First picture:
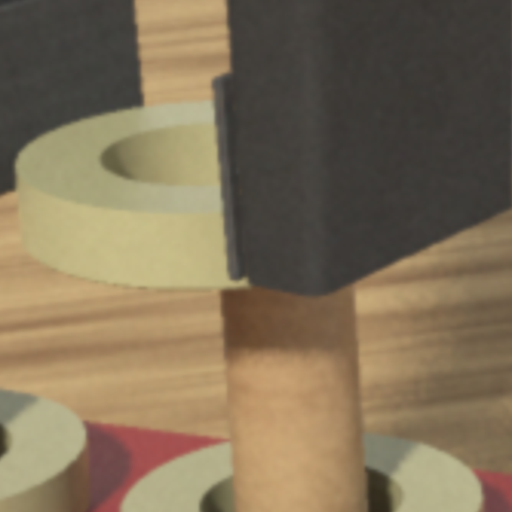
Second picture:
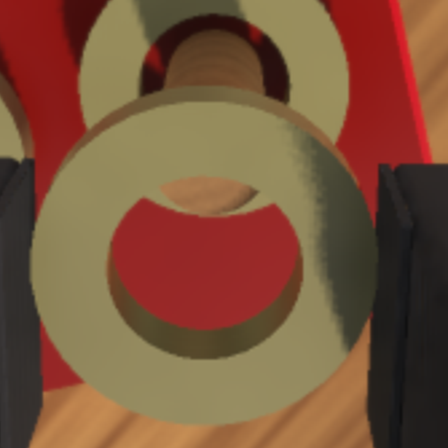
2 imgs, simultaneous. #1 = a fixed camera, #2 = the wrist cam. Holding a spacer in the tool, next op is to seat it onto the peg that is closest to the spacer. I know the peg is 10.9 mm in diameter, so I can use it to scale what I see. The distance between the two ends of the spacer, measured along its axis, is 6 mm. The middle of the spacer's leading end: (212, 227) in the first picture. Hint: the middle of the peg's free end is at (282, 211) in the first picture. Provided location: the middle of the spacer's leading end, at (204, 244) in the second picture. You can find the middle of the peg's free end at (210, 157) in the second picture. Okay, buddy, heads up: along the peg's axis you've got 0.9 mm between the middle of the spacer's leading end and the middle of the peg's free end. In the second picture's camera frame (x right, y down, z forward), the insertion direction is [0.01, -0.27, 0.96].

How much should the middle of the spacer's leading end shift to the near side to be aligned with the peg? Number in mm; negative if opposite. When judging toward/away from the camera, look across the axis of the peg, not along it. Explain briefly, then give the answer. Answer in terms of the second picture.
The second picture: leading end at (204, 244), peg at (210, 157)
The first picture: leading end at (212, 227), peg at (282, 211)
Let g be the gap along the axis, d the offset away from the second picture's camera, and s the offset to the right in the second picture
s ≈ -0.1 mm
In the second picture it looks 7.8 mm out along the axis: 0.3 g + 0.95 d = 7.8
In the first picture it looks -0.9 mm out along the axis: 0.95 g - 0.22 d - 0.21 s = -0.9
Solving: g = 0.9 mm, d = 7.9 mm
Final answer: 7.9
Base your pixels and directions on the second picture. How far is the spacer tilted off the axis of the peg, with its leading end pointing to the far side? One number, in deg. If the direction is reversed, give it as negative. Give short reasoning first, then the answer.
Leading end at (204, 244)
10 mm back along its center line: (204, 288)
If it were straight, that would be at (202, 289)
The difference has a component of 1.1 px to the near side
At about 11.27 px/mm, that's 1.1 / 11.27 = 0.1 mm
Its rear end leans asin(0.1 / 10) = 1° that way, so its leading end points to the far side
Final answer: 1
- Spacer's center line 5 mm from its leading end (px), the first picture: (209, 166)
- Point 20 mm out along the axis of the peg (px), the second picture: (206, 240)
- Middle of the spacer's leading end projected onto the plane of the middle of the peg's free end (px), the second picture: (205, 240)
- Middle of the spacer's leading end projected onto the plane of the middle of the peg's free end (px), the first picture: (213, 238)
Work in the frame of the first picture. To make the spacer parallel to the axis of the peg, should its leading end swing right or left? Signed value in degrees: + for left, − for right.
-1
